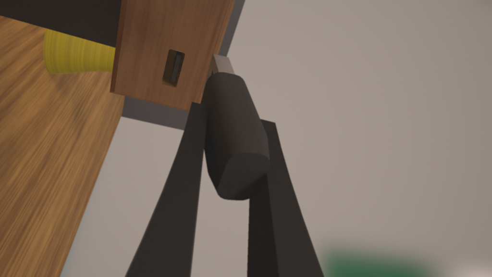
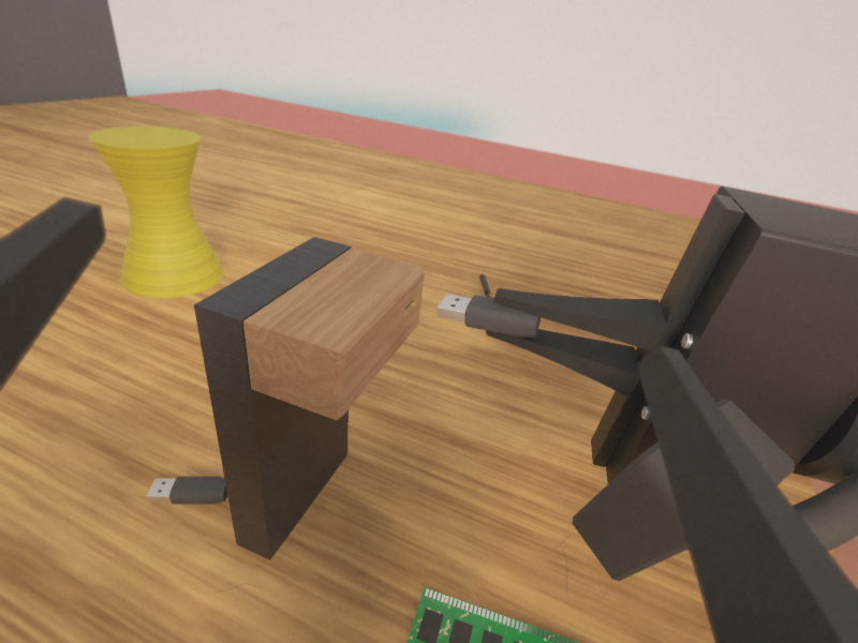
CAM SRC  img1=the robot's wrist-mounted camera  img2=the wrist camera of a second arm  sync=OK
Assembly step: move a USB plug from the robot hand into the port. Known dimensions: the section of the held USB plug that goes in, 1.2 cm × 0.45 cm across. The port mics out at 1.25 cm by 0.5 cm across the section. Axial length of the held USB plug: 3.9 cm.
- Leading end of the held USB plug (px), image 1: (215, 75)
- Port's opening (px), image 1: (172, 69)
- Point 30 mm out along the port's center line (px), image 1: (163, 121)
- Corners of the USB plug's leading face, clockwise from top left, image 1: (212, 53), (229, 57), (217, 95), (201, 93)
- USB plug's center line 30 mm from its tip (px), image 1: (234, 145)
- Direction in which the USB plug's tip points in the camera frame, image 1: [-0.20, -0.62, 0.76]
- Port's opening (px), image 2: (410, 306)
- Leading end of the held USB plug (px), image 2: (441, 305)
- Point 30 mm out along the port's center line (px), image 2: (475, 325)
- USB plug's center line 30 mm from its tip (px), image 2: (514, 318)
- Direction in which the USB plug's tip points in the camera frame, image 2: [-0.93, -0.19, 0.31]
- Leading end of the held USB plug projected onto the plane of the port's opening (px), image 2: (403, 294)
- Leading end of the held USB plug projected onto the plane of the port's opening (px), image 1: (213, 51)
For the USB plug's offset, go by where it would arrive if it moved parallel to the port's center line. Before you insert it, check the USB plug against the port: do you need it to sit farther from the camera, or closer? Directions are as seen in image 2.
Farther
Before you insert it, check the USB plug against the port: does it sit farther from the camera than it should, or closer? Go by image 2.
Closer
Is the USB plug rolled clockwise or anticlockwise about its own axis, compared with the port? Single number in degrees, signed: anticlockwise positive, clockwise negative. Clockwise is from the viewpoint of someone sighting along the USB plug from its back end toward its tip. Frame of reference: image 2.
2.0
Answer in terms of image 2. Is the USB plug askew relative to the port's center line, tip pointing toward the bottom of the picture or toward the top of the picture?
Down
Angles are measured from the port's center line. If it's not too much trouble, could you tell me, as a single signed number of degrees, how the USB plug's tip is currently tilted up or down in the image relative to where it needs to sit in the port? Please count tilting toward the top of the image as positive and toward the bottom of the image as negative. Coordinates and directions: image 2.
-4.7°
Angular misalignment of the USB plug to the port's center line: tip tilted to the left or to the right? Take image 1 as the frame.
Left
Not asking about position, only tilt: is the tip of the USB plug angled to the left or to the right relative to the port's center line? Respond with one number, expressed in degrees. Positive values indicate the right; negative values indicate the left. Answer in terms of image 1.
-5.6
